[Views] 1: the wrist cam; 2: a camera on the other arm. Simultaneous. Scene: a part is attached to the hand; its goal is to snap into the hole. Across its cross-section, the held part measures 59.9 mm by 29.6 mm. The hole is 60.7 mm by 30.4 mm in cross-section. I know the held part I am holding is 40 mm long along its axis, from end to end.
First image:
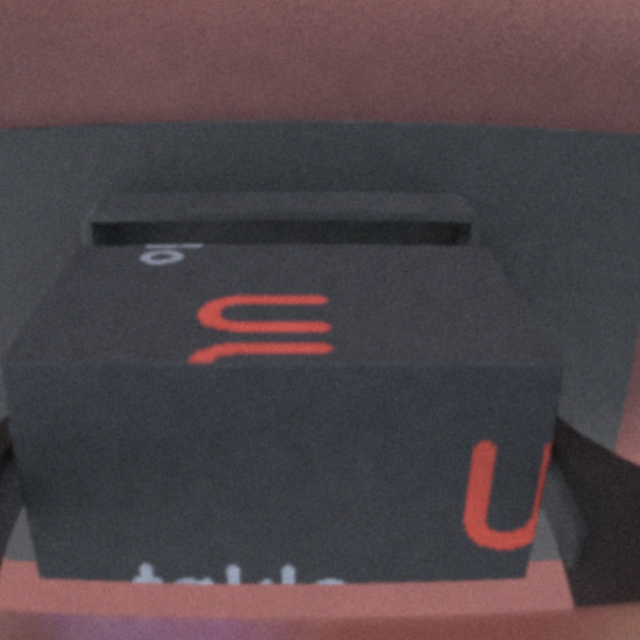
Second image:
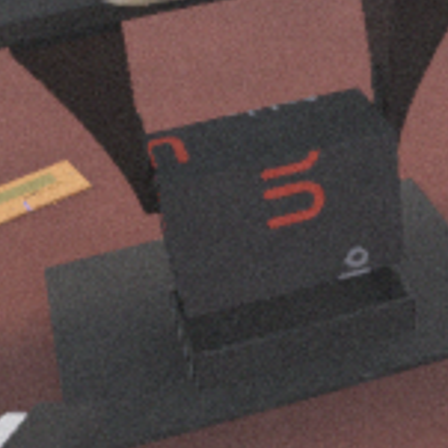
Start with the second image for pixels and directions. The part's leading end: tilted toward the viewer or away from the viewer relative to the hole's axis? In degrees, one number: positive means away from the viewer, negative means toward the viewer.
0
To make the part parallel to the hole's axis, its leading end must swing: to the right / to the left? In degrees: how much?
0°
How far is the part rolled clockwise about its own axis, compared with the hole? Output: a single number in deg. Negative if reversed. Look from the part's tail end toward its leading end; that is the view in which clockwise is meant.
0
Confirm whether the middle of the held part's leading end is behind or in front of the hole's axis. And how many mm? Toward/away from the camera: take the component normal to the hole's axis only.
0 mm
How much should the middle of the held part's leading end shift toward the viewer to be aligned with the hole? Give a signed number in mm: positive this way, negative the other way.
0
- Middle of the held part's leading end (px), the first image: [282, 337]
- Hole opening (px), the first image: [281, 309]
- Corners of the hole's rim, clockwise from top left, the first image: [91, 222], [471, 222], [456, 391], [106, 391]
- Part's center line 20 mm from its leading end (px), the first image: [282, 399]
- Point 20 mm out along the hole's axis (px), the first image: [281, 362]
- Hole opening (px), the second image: [288, 293]
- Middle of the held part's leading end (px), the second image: [283, 261]
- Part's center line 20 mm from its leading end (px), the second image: [274, 198]
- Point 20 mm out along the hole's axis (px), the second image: [279, 233]
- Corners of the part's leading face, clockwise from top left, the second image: [167, 259], [368, 210], [405, 262], [187, 319]
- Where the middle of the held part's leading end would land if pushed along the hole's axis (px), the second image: [288, 294]
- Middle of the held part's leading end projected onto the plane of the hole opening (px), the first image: [282, 309]
